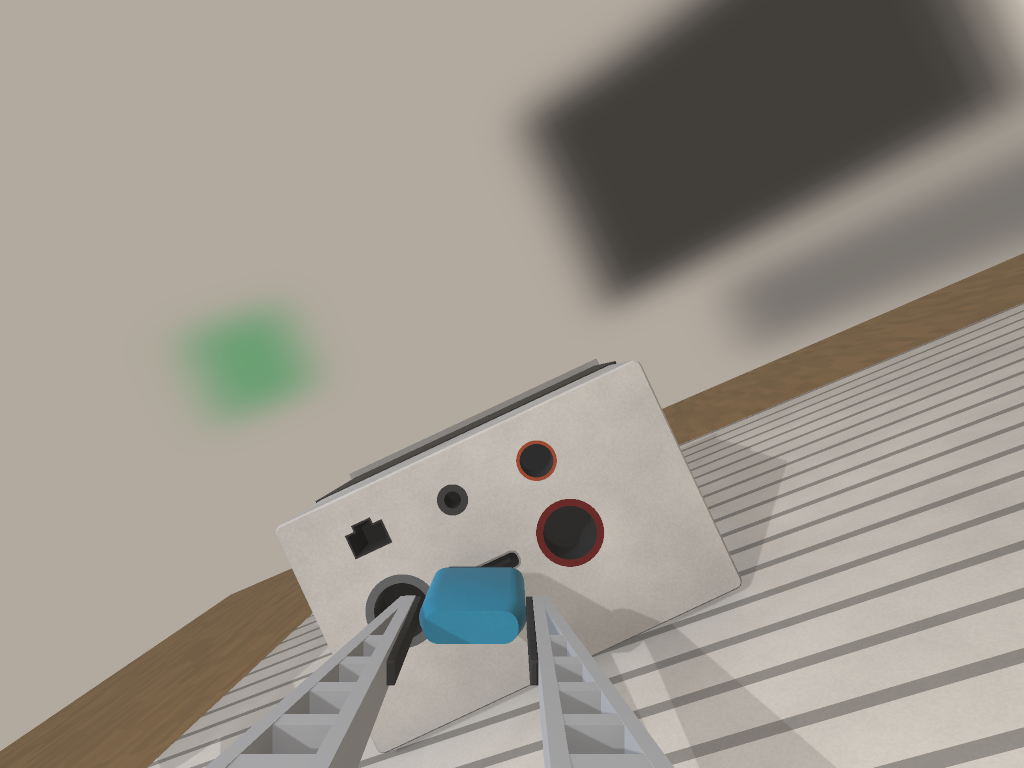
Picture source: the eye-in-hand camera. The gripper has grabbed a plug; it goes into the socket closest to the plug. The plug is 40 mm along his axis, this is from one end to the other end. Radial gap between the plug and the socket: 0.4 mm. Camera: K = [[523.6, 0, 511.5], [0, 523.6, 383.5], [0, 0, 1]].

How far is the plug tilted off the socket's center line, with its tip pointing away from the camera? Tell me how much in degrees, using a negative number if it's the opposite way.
0.0
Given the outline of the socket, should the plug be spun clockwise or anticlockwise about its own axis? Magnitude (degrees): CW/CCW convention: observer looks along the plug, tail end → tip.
25.1° anticlockwise
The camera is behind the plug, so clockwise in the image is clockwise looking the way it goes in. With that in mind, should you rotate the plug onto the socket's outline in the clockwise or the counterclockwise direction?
Rotate it in the counterclockwise direction.
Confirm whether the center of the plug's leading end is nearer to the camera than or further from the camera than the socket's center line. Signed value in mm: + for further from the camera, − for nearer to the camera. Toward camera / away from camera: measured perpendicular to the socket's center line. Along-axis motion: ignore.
0.5
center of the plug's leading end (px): (480, 572)
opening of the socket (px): (486, 572)
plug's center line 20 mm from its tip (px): (476, 596)
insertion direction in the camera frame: [0.00, 0.00, 1.00]
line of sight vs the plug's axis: 20.1°
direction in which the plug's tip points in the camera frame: [0.00, 0.00, 1.00]
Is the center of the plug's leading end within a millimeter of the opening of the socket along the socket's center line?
yes
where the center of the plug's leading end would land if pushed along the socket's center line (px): (480, 572)
